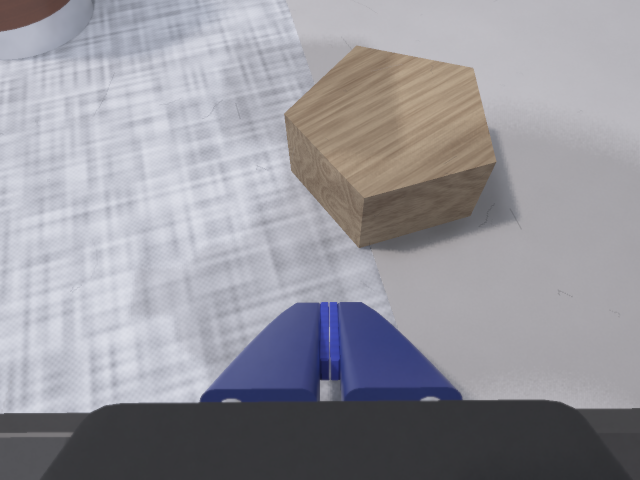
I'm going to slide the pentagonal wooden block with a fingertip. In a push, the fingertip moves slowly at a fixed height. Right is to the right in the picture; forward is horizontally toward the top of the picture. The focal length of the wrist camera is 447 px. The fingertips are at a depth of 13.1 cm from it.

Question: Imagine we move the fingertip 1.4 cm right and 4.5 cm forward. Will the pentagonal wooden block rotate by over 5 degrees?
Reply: No.
